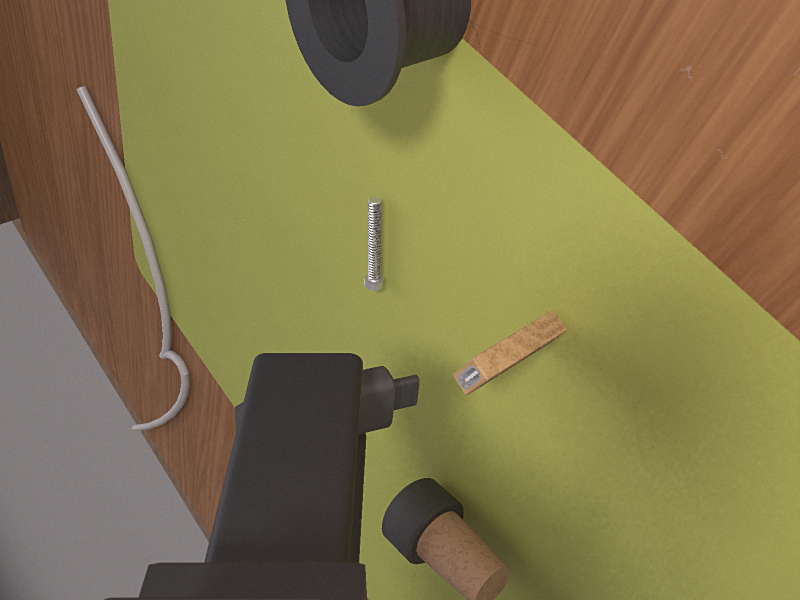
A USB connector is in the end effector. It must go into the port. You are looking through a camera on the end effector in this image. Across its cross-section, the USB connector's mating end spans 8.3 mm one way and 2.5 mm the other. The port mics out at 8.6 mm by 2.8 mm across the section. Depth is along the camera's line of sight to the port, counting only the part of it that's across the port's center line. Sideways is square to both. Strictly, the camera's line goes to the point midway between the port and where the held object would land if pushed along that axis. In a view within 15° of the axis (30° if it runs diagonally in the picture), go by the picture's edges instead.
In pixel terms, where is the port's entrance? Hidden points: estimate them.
(469,377)

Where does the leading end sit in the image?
(416,389)

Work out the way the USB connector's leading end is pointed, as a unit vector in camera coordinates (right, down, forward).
[0.91, -0.15, 0.38]

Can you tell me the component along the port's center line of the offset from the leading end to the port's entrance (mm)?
11.7

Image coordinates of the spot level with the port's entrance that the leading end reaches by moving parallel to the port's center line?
(454,366)

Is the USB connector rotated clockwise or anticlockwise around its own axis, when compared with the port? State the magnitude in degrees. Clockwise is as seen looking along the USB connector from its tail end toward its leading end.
34 degrees anticlockwise

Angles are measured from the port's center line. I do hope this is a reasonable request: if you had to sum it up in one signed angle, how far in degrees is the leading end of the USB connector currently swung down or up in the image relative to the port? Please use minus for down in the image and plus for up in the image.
-17°

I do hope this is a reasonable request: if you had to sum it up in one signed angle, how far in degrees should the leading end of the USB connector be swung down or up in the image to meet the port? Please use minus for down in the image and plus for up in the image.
+17°

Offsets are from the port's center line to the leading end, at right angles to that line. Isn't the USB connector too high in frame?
Yes

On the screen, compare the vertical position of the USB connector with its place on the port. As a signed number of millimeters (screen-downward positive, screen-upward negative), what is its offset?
-3.7 mm

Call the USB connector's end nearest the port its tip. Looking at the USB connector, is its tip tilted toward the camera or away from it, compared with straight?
toward

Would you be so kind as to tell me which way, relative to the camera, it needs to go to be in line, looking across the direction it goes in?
Toward the camera
